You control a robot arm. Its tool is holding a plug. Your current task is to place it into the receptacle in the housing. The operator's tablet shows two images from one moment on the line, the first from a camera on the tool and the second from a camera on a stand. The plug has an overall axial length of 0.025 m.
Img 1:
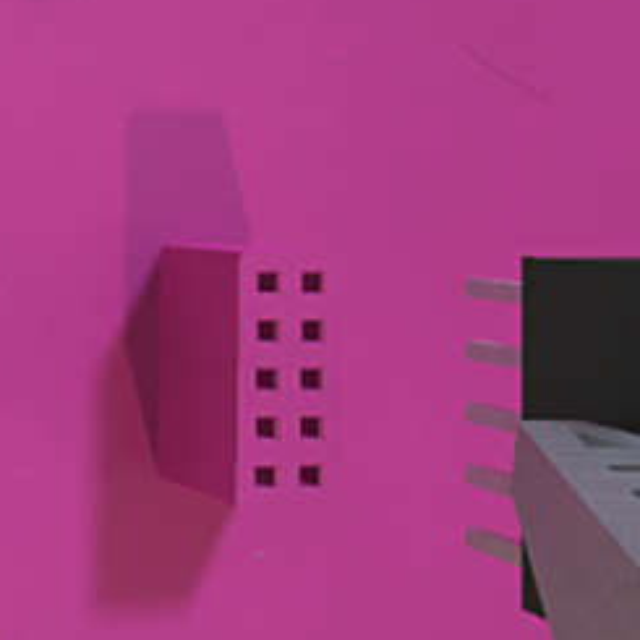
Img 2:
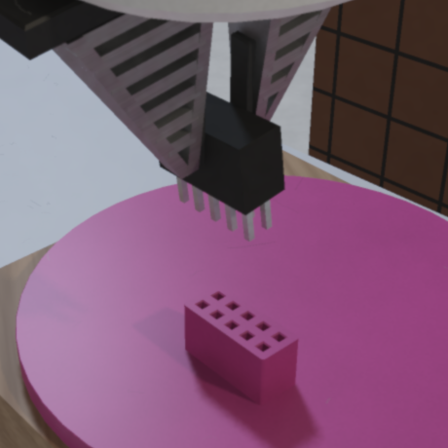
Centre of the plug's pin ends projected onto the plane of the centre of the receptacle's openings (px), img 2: (223, 322)
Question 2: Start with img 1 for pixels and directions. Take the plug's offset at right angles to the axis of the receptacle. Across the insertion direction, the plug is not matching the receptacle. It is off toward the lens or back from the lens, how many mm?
Toward the lens, 4 mm.
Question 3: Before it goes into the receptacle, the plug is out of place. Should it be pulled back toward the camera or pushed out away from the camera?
Pushed out
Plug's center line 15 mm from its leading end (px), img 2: (217, 155)
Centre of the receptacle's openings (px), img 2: (239, 320)
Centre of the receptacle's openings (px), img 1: (289, 380)
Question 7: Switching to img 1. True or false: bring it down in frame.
True
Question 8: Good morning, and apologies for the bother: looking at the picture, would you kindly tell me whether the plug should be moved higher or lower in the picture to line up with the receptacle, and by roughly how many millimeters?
Lower, by 1 mm
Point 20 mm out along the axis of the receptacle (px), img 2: (241, 249)
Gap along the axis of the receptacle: 30 mm
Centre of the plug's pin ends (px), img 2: (224, 213)
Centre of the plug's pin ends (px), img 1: (505, 412)
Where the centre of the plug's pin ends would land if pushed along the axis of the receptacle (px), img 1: (259, 362)
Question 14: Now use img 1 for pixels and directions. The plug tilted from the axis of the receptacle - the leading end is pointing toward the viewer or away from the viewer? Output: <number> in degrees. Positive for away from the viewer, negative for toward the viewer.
7.7
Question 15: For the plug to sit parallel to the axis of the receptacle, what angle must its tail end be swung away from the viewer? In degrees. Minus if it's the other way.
7.7
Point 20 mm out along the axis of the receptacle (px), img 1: (443, 413)
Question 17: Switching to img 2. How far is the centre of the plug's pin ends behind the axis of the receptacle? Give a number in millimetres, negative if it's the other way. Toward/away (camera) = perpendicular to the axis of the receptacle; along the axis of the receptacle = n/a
-1
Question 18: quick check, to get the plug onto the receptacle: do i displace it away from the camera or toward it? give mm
away from the camera, 1 mm
